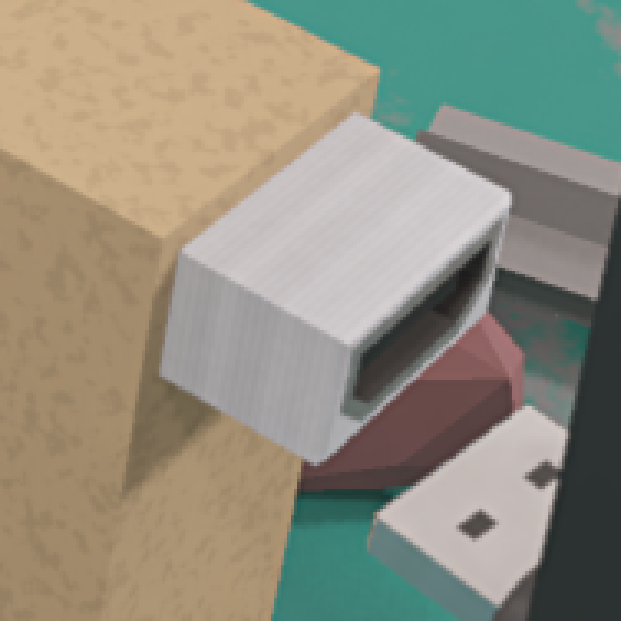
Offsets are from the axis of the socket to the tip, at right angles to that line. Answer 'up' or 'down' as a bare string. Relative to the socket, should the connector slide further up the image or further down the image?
up
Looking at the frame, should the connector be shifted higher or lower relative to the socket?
Higher
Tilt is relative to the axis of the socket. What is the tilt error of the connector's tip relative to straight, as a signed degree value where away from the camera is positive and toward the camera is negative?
+3°
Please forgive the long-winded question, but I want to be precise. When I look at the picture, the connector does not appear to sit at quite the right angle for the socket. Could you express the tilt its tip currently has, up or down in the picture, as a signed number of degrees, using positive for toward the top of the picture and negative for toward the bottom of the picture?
+6°
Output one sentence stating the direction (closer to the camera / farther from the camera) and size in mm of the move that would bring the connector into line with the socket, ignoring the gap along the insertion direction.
Move it 6.6 mm farther from the camera.
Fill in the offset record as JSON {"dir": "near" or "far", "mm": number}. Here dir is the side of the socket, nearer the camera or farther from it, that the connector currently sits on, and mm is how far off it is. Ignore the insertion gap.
{"dir": "near", "mm": 6.6}
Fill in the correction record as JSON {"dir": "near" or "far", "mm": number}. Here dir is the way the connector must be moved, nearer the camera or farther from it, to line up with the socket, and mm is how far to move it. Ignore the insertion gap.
{"dir": "far", "mm": 6.6}
